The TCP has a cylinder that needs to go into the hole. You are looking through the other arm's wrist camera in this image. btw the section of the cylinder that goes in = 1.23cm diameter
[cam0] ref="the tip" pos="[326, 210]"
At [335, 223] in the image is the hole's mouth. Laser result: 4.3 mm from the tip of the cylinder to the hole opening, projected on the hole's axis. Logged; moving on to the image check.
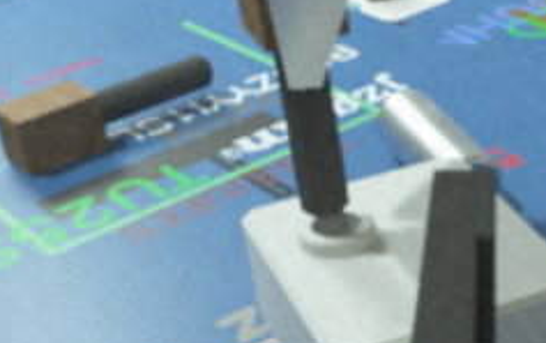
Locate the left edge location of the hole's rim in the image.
[309, 227]

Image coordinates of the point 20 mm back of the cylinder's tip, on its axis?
[313, 137]

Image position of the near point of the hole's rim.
[337, 236]

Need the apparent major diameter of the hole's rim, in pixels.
51

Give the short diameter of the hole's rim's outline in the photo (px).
25

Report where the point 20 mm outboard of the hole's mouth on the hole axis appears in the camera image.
[324, 152]

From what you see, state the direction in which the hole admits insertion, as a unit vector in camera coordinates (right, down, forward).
[0.07, 0.86, 0.51]

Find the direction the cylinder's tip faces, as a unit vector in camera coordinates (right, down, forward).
[0.09, 0.87, 0.48]

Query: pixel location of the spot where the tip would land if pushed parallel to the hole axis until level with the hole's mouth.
[328, 225]

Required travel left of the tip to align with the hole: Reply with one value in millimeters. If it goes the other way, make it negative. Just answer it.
-2

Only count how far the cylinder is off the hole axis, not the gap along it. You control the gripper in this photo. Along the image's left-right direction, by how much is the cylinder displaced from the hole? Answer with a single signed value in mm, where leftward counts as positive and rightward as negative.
+2 mm

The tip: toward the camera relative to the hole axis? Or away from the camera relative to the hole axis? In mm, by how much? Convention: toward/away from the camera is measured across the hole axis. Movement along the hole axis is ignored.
1 mm toward
